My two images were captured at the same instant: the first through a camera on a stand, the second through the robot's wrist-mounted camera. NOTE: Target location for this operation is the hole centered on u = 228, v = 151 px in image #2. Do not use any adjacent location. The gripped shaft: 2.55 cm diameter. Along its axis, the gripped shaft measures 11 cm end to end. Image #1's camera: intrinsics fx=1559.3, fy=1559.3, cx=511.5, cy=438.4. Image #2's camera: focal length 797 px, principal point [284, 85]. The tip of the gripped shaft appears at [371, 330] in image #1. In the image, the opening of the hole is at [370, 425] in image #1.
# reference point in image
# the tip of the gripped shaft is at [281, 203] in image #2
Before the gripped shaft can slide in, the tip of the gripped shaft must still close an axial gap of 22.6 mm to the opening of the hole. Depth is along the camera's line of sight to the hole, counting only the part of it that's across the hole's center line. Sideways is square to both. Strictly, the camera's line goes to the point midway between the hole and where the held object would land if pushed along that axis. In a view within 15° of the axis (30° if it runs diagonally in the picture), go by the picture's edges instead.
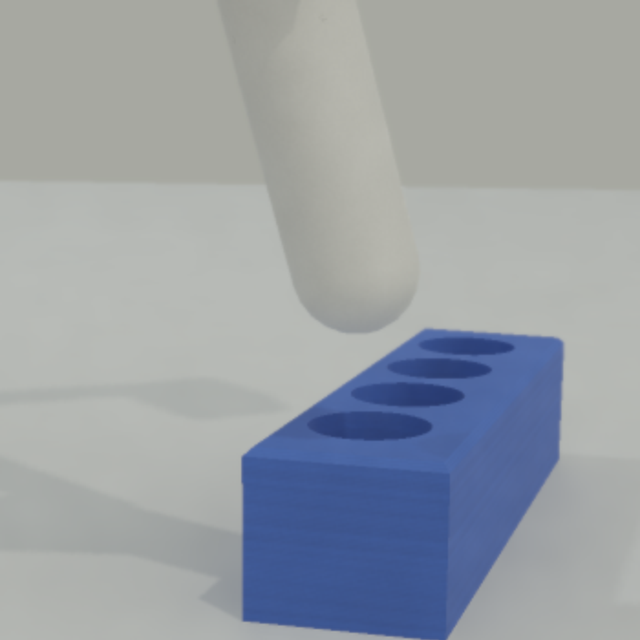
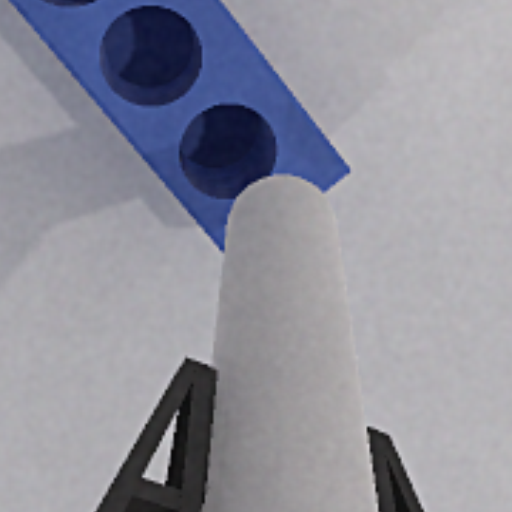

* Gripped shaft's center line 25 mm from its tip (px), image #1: [339, 207]
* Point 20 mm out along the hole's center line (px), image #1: [371, 331]
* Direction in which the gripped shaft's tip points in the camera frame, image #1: [0.23, 0.94, 0.25]
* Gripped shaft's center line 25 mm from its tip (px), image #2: [282, 260]
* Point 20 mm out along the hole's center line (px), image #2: [237, 170]
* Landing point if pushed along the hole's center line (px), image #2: [266, 179]
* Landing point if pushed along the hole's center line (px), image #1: [369, 440]
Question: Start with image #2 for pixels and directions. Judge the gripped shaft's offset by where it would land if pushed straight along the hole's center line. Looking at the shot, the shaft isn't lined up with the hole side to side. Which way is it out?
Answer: Right
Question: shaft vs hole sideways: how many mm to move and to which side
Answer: 5.4 mm, left
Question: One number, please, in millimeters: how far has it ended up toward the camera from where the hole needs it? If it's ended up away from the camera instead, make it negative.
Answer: -12.0 mm
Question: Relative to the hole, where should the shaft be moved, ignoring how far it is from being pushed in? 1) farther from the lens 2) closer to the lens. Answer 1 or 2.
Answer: 2
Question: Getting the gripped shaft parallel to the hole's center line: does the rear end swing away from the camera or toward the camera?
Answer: Toward
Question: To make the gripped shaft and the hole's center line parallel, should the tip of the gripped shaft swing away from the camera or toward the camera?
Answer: Away
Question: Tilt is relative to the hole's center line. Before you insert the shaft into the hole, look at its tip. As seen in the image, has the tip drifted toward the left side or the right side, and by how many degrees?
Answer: The right side, 14 degrees
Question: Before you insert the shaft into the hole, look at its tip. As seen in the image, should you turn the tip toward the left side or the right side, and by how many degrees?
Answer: The left side, 14 degrees
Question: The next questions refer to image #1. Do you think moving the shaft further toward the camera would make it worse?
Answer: Yes
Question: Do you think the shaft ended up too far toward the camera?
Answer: Yes
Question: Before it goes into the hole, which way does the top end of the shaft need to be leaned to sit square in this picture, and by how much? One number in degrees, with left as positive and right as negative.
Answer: -15°
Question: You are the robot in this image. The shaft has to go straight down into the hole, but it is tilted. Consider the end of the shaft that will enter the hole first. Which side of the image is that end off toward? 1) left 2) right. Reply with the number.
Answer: 2
